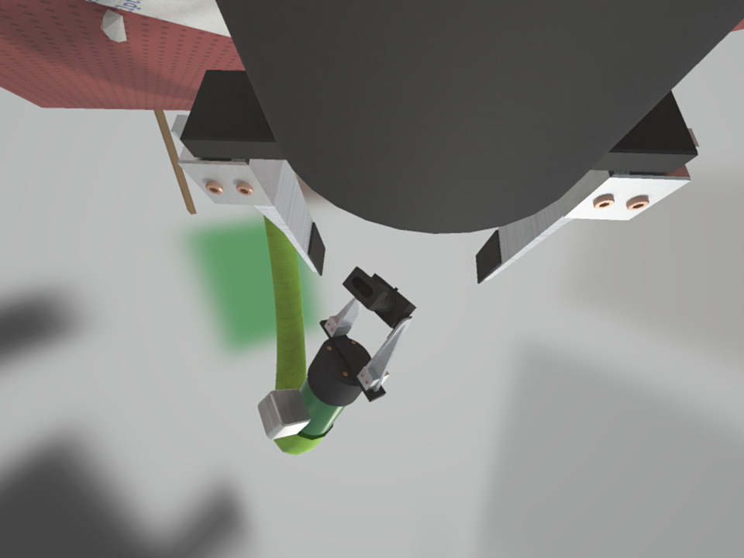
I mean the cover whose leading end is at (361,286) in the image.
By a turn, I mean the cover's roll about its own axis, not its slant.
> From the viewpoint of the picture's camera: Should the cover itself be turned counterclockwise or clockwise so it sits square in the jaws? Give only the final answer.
clockwise
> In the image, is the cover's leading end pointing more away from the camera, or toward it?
toward
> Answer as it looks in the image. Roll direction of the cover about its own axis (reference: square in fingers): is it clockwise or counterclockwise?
counterclockwise
